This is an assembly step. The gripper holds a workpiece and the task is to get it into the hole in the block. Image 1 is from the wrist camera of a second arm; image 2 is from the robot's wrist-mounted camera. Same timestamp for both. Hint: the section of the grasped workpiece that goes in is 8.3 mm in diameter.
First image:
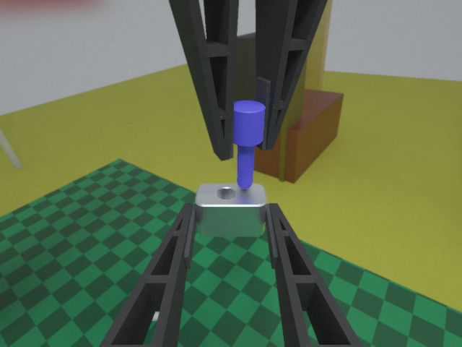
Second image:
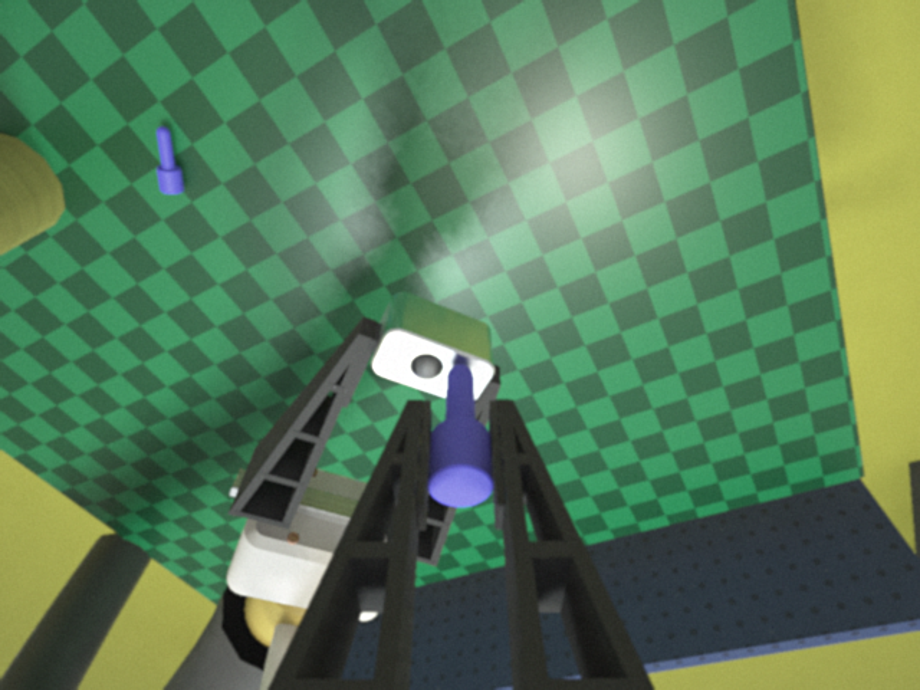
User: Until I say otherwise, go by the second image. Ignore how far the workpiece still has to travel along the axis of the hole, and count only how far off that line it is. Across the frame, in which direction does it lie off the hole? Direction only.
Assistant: right
